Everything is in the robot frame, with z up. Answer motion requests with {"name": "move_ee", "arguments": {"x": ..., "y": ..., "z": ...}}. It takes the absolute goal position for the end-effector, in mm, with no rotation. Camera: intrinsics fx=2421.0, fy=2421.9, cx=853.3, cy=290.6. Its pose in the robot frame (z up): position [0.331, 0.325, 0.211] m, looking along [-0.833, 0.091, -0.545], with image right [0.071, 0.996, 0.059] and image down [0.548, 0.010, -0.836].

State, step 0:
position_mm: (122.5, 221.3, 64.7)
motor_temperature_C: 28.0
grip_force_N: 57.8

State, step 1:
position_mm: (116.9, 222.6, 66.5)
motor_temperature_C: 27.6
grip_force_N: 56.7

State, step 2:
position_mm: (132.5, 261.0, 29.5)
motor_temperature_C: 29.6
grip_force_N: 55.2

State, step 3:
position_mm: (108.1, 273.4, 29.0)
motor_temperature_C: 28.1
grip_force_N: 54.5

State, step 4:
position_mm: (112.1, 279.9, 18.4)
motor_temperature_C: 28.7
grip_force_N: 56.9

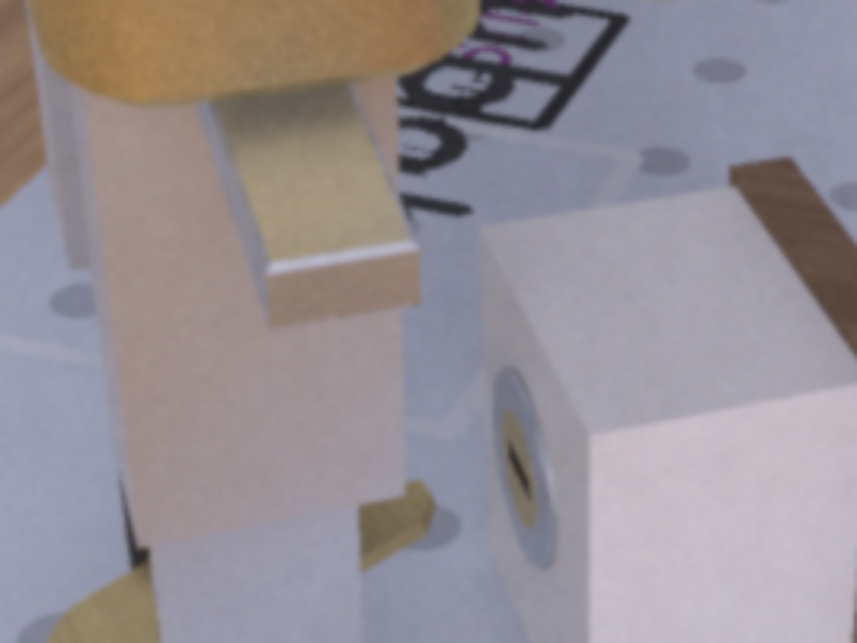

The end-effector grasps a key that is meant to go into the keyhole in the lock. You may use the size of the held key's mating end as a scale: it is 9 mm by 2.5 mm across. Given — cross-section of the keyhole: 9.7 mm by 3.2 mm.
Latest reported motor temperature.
28.7 C
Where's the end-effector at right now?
(112.1, 279.9, 18.4)
